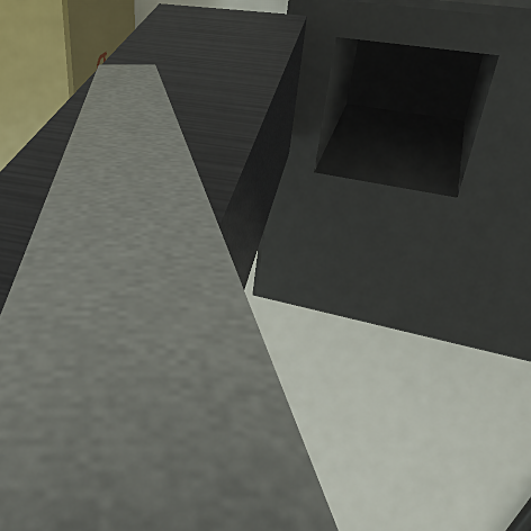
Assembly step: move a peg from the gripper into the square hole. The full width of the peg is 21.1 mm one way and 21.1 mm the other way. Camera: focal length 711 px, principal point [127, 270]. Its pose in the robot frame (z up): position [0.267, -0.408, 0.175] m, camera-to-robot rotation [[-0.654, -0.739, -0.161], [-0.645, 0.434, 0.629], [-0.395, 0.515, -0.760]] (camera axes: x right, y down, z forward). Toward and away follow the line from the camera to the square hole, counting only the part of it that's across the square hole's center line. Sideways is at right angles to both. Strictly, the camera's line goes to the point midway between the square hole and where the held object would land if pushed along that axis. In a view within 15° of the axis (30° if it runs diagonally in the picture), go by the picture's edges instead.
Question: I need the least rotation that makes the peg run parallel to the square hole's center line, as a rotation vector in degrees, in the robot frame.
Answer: [-1, 6, 0]
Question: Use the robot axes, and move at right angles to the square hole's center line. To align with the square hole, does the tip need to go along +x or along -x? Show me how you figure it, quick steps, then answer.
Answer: Move right ≈ 24.6 mm, along [-0.92, -0.39, 0.00]
Move farther from the camera ≈ -5.8 mm, along [-0.39, 0.92, 0.00]
x: 24.6 × -0.92 + -5.8 × -0.39 = -20.4 mm
Answer: -x
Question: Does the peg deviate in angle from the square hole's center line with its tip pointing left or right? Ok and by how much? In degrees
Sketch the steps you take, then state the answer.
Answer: Tip at [226, 80]
10 mm back along its center line: [211, 108]
If it were straight, that would be at [205, 103]
The difference has a component of 6.9 px right
At about 7.12 px/mm, that's 6.9 / 7.12 = 1.0 mm
Its back end leans asin(1.0 / 10) = 6° that way, so its tip points left
Answer: Left, 6°
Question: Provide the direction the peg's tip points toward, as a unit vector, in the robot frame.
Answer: [0.10, 0.01, -0.99]
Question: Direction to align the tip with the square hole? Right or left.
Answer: Right
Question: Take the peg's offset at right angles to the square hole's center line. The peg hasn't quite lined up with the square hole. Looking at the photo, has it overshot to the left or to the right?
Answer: It has overshot to the left.
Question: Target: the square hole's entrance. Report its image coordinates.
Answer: [398, 119]
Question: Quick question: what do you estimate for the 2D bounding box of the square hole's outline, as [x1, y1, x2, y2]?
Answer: [313, 36, 499, 197]
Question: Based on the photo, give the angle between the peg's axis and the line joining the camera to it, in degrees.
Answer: 25°
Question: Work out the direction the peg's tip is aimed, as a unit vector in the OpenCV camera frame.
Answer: [0.32, -0.58, 0.75]
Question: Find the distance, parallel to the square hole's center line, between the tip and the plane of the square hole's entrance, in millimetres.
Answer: 4.2 mm
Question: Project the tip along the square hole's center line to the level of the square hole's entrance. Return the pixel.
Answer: [234, 72]
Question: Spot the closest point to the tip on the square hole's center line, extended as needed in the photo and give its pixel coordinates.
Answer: [395, 129]
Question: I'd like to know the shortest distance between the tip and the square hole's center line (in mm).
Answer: 25.3 mm
